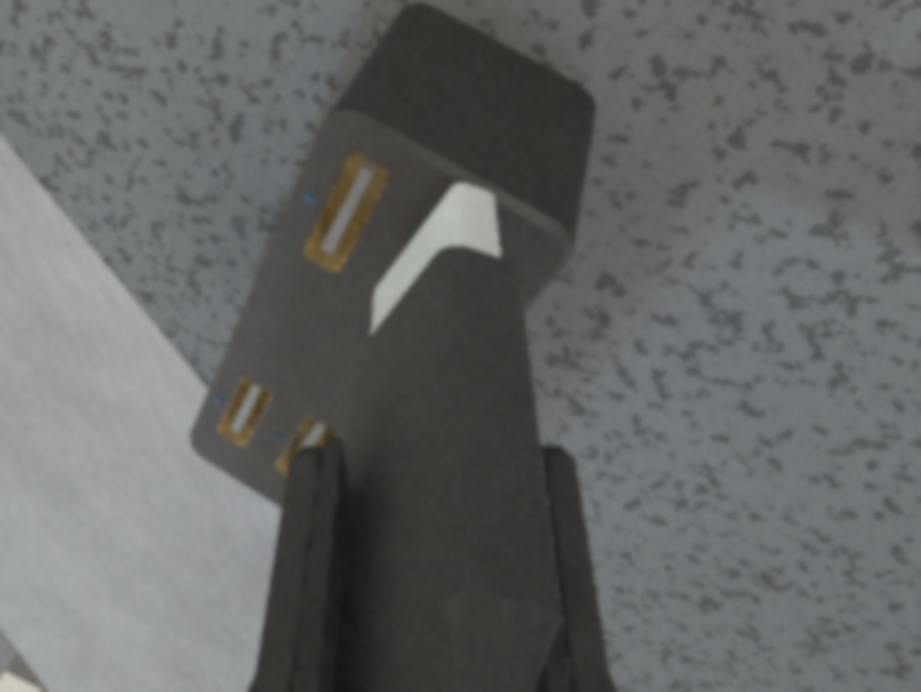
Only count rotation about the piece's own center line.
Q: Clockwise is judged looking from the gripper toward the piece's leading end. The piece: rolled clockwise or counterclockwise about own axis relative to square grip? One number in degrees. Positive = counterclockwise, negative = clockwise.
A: -27
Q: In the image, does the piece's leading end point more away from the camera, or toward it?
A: away
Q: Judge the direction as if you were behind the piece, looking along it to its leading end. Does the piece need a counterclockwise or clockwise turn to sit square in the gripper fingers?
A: counterclockwise
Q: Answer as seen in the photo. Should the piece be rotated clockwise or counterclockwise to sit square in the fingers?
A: counterclockwise
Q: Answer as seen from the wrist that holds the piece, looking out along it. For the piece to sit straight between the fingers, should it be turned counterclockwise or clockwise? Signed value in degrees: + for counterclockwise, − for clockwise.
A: 27
